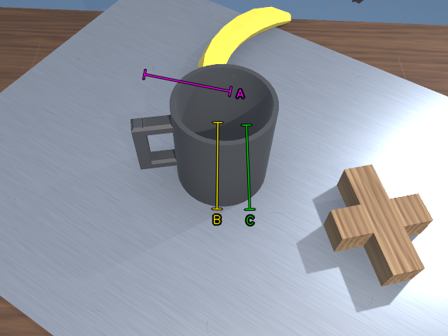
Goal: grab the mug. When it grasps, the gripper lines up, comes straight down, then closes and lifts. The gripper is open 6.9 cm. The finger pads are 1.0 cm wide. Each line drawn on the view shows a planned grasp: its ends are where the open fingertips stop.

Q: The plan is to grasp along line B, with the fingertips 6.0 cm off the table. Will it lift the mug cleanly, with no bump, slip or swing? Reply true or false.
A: true
